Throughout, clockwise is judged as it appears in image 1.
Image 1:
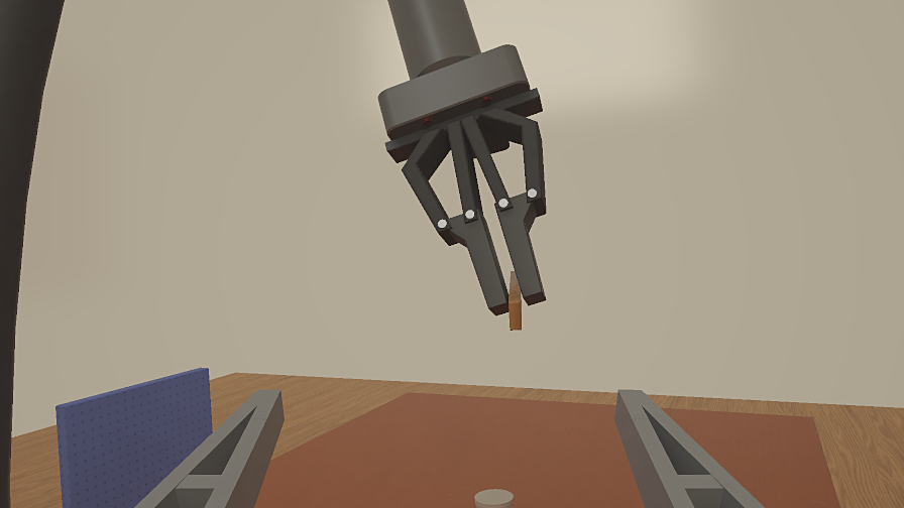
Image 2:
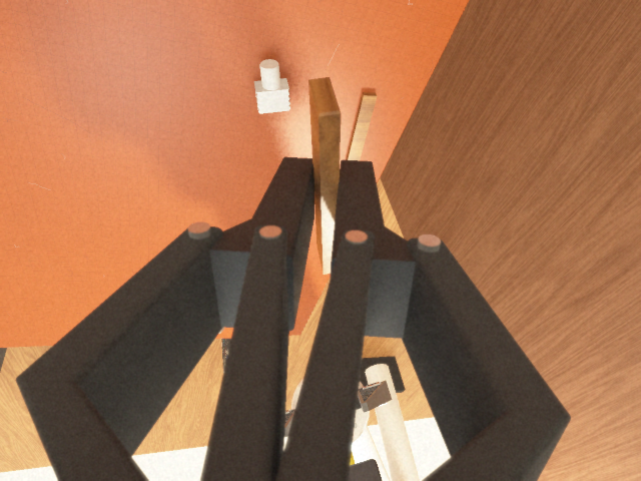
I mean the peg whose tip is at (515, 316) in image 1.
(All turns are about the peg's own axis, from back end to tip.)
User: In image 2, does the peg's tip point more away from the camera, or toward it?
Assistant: away
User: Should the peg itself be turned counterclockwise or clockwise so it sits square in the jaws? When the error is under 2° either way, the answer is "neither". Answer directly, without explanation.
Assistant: counterclockwise
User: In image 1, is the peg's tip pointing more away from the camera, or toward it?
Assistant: toward
